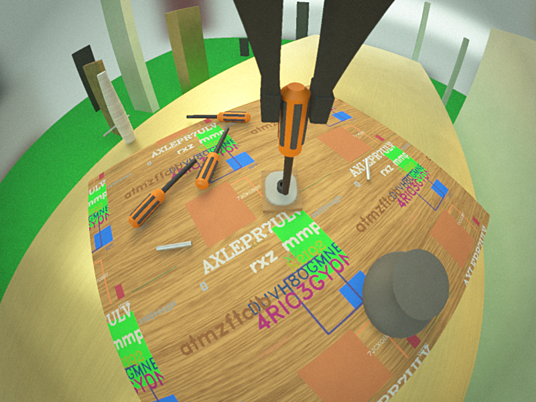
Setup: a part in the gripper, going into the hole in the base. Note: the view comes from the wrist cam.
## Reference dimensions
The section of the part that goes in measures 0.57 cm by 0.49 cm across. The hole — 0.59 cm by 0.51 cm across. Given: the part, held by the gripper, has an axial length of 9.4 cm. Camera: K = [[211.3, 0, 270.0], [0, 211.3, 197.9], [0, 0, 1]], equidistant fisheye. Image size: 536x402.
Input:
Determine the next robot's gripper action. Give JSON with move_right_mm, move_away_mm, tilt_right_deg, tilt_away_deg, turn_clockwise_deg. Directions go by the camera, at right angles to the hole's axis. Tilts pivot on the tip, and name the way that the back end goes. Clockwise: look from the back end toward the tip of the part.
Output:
{"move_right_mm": -2.5, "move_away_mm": 9.8, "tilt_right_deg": 1, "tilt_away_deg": -4, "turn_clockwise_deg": -3}
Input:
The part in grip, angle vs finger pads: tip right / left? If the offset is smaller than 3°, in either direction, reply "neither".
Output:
neither
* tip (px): (285, 192)
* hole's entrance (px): (283, 184)
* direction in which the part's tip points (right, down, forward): [0.01, 0.46, 0.89]
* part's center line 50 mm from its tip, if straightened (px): (290, 155)
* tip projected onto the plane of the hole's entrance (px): (284, 195)
